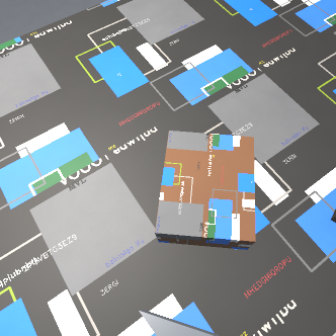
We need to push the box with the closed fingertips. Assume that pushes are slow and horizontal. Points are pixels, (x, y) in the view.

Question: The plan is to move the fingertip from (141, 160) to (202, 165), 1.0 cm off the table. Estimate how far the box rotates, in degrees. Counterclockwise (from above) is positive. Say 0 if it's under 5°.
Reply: -28
